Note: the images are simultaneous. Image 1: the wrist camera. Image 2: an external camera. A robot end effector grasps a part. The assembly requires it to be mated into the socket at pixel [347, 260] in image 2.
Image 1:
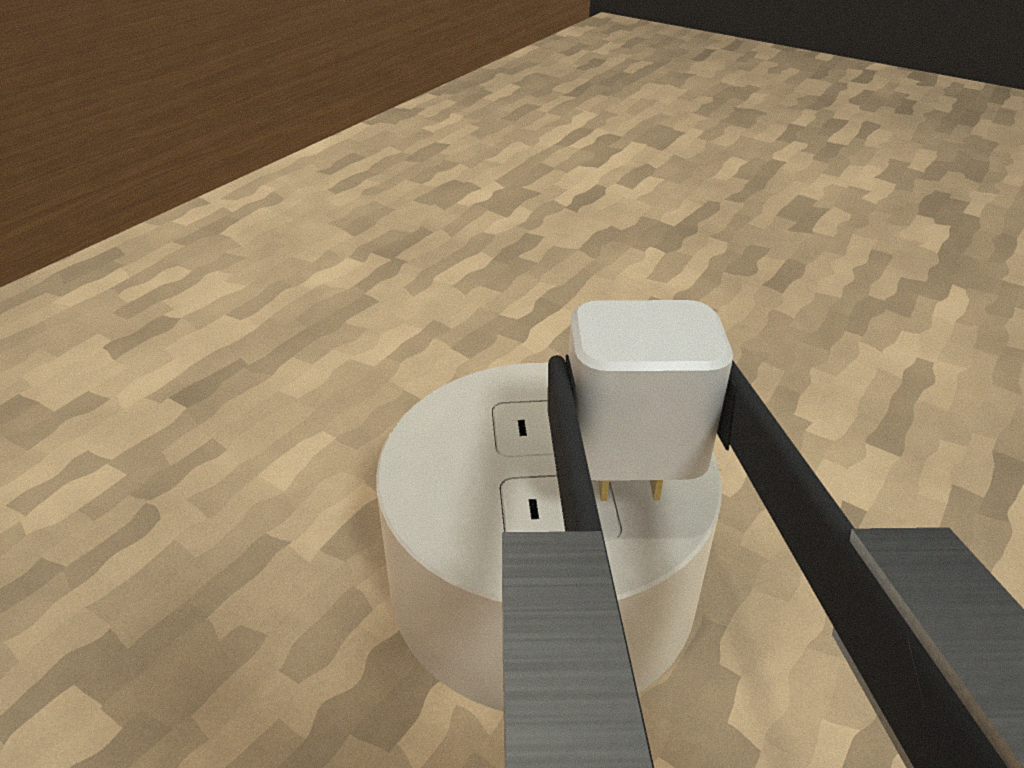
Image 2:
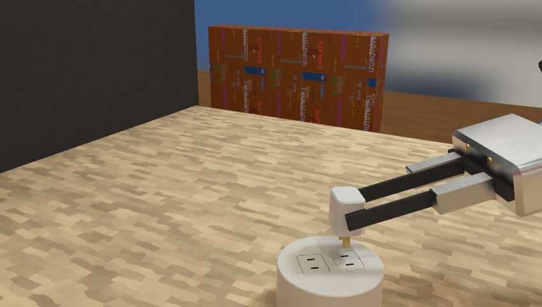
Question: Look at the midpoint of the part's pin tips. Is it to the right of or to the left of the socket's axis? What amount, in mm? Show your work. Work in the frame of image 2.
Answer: Tip at (343, 243), socket at (347, 260)
Gap along the axis ≈ 6.6 mm
Pushed straight in, it lands at (343, 249)
Its miss has a component of 4.4 px left
Scale that way ≈ 1.17 px/mm
Offset = 4.4 / 1.17 = 3.8 mm
Answer: 3.8 mm left

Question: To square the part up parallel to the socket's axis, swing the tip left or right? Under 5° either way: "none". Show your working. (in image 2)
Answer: Tip at (343, 243)
30 mm back along its center line: (346, 212)
If it were straight, that would be at (346, 212)
The difference has a component of 0.0 px left
At about 1.18 px/mm, that's 0.0 / 1.18 = 0.0 mm
Its top leans asin(0.0 / 30) = 0° that way
Answer: none

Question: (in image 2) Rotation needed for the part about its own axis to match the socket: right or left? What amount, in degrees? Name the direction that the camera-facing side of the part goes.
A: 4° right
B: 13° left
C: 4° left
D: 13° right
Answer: A

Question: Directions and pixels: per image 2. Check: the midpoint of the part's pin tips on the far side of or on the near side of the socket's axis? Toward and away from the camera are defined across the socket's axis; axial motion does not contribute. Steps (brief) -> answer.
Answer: Image 2: tip at (343, 243), socket at (347, 260)
Image 1: tip at (628, 492), socket at (559, 507)
Let g be the gap along the axis, d the offset away from image 2's camera, and s the offset to the right in image 2
s ≈ -3.8 mm
In image 2 it looks 14.2 mm out along the axis: 0.84 g + 0.54 d = 14.2
In image 1 it looks 16.4 mm across the axis (right is positive): 0.98 d - 0.2 s = 16.4
Solving: g = 6.6 mm, d = 16.0 mm
Answer: far side
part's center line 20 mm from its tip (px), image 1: (636, 430)
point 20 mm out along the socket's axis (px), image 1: (562, 448)
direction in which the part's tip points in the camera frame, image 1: [-0.01, 0.78, 0.62]
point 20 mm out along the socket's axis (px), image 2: (348, 239)
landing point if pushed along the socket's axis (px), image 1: (625, 510)

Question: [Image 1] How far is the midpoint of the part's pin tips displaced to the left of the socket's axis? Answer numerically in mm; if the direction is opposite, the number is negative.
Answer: -16.4
